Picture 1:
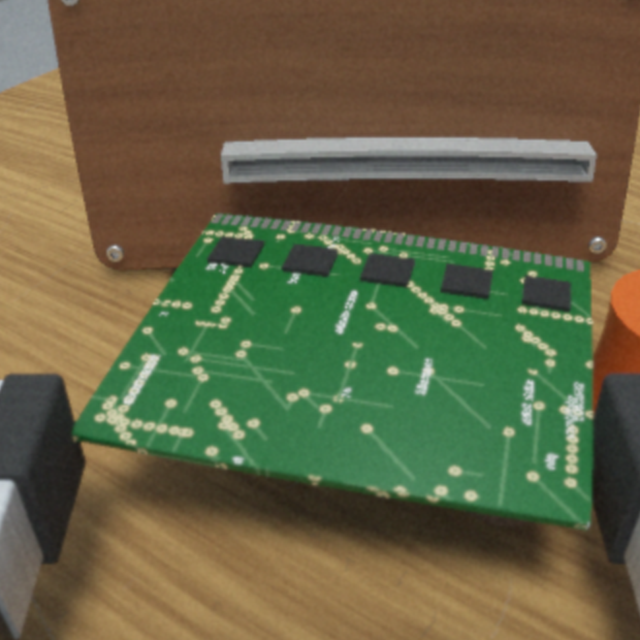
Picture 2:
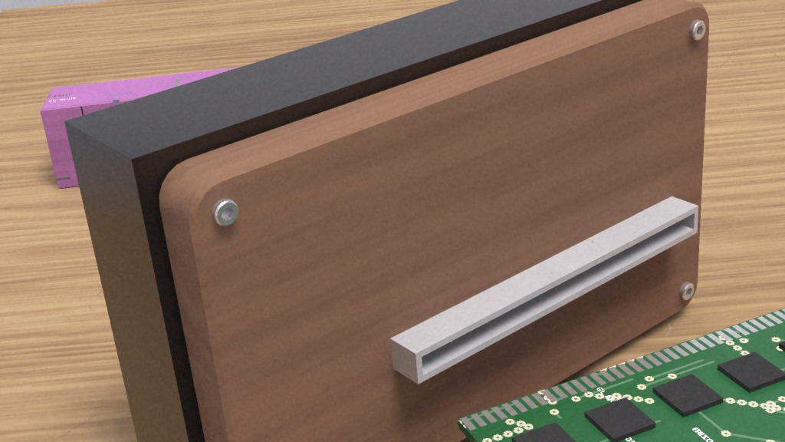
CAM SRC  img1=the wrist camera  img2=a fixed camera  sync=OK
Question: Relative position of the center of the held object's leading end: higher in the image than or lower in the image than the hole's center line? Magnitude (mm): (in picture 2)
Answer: Lower, 7.5 mm
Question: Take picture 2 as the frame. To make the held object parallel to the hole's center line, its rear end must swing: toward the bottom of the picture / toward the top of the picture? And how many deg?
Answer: Up, 9 degrees
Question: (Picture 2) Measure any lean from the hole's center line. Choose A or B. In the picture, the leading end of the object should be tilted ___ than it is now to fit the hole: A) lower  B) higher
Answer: A
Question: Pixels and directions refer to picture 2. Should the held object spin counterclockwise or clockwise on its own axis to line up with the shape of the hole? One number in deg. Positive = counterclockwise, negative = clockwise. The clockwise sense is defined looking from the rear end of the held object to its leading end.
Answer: +1
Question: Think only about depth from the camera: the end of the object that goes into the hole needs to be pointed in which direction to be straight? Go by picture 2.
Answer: Toward the camera
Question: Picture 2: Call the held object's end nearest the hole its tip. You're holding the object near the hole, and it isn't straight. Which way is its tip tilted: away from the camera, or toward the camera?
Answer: away
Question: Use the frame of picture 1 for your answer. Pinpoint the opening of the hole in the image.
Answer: (411, 164)
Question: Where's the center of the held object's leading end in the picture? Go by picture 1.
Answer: (398, 236)
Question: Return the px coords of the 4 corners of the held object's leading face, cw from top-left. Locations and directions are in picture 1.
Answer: (223, 213), (582, 259), (581, 266), (224, 220)
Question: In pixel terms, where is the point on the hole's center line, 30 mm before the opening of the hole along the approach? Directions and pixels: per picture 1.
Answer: (425, 234)
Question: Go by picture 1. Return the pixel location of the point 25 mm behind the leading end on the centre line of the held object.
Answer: (372, 310)
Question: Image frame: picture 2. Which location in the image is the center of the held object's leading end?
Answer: (634, 361)
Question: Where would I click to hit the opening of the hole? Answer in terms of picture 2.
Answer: (571, 286)
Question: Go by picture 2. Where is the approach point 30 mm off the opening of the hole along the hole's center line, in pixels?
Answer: (700, 346)
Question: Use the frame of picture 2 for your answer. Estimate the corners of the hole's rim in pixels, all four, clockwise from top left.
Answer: (421, 356), (694, 213), (693, 229), (423, 375)
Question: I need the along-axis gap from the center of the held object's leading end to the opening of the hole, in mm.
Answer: 18.9 mm
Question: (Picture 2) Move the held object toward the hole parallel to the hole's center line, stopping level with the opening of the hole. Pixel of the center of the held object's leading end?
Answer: (557, 323)
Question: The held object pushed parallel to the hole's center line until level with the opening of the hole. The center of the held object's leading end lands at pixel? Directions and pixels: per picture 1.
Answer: (392, 192)
